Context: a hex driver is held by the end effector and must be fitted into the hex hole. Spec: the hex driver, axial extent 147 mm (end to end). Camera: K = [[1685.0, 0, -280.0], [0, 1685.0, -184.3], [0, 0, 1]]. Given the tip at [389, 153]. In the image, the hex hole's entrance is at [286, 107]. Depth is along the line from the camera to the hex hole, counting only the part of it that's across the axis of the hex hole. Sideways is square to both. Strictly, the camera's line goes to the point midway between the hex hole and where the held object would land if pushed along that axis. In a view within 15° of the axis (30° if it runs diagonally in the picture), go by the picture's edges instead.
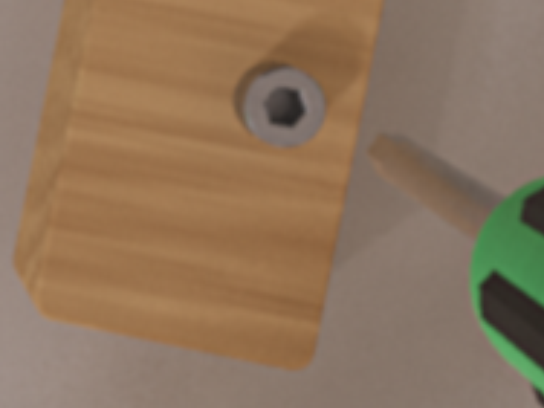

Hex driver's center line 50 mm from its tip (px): [497, 224]
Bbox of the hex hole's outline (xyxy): [265, 87, 306, 127]
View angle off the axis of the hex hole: 19°
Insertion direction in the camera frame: [0.03, 0.02, 1.00]
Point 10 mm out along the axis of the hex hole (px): [303, 116]
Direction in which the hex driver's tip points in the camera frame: [0.13, 0.03, 0.99]
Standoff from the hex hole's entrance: 48.5 mm
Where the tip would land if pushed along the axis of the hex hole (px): [289, 103]
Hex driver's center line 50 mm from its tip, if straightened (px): [542, 231]
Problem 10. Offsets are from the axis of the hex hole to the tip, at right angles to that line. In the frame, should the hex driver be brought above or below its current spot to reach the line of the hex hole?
Below
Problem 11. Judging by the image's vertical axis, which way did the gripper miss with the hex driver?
Up
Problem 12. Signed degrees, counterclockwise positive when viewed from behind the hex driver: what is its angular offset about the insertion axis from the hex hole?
+7
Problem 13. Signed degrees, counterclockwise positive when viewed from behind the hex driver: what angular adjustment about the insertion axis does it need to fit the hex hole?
-7
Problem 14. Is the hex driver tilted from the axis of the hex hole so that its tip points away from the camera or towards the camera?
Away
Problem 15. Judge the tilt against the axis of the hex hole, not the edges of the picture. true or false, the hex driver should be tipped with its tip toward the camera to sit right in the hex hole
true
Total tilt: 6°
